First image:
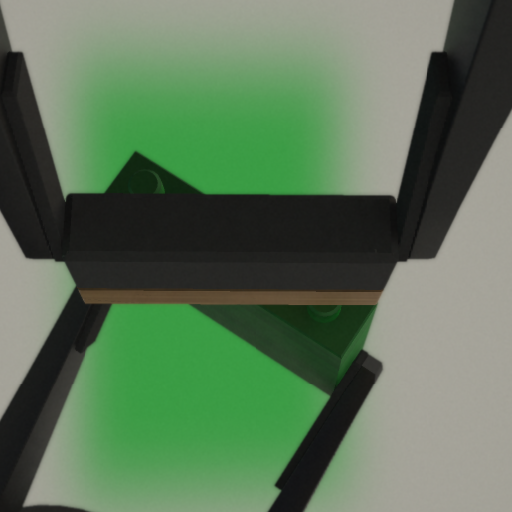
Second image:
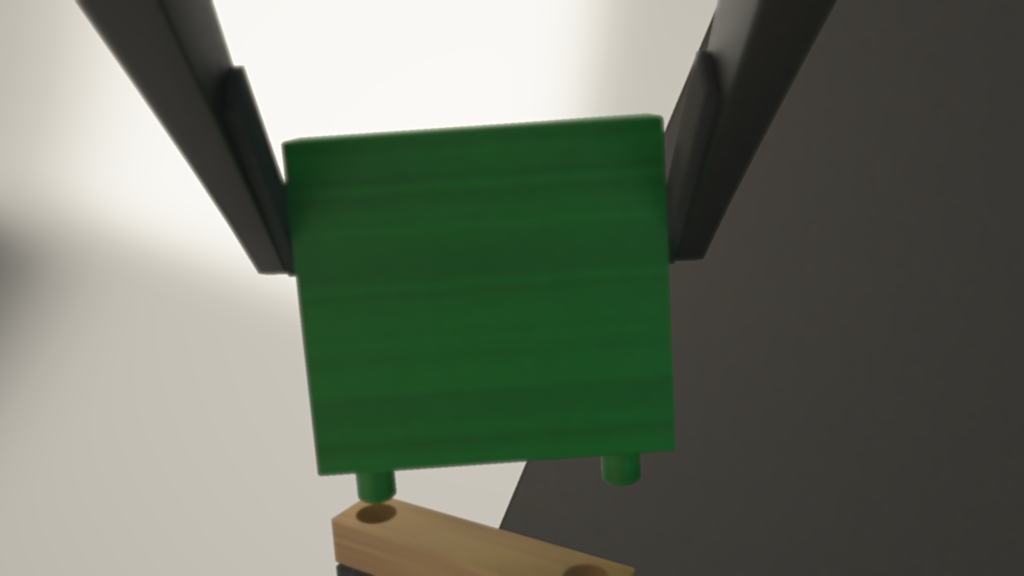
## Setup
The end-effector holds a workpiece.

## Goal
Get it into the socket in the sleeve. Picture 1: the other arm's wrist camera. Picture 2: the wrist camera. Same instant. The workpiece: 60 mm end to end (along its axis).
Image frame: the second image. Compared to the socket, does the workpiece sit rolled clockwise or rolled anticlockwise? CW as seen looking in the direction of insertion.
Anticlockwise
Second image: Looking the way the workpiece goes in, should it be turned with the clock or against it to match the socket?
With it
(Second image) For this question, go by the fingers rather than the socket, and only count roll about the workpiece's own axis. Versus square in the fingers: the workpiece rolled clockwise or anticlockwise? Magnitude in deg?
0°
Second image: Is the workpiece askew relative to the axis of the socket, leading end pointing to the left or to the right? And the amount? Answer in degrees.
1° right
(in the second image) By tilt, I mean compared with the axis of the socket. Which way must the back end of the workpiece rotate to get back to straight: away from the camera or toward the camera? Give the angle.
Toward the camera, 5°
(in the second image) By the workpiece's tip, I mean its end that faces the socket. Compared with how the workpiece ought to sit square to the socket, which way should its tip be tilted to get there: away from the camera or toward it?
Away from the camera
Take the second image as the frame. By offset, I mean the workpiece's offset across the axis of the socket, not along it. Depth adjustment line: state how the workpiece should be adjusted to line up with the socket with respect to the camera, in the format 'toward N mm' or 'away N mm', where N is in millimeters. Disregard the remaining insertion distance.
toward 7.1 mm
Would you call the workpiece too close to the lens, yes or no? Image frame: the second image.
No
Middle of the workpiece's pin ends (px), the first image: (232, 239)
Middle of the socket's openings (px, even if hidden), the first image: (230, 273)
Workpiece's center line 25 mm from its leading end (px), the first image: (240, 275)
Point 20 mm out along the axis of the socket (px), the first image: (231, 305)
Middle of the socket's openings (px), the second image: (474, 543)
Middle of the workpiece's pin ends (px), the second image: (499, 488)
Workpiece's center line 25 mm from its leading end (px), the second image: (489, 343)
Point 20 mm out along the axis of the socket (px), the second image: (467, 428)
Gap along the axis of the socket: 5.7 mm
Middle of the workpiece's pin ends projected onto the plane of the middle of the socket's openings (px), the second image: (501, 519)
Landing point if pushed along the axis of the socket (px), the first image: (232, 229)
